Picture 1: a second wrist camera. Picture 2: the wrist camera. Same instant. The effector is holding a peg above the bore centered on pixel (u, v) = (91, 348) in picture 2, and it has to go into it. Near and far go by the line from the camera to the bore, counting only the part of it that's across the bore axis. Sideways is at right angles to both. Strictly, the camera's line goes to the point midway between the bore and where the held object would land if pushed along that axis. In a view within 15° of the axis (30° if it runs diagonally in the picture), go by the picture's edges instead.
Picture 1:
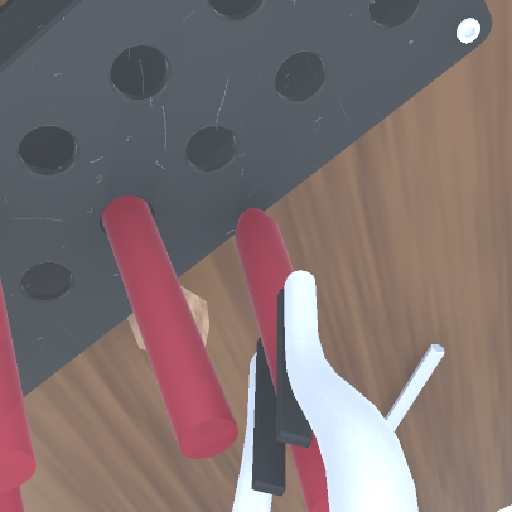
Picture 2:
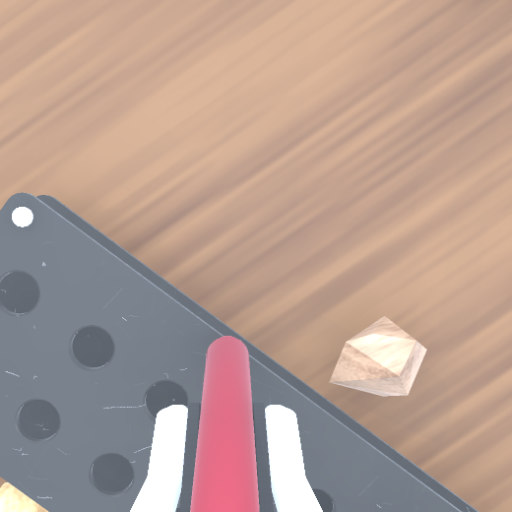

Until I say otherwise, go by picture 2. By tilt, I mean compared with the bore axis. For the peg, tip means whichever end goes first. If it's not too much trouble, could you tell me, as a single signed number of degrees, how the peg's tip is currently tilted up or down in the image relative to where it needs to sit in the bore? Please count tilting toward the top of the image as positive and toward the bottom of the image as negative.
+9°
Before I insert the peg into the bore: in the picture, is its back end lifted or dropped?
Dropped
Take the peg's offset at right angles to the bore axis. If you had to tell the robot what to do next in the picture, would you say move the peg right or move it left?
I'd say move it left.
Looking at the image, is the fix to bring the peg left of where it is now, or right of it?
The fix is to bring it left.
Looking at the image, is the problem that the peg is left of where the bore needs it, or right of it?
It's right of it.
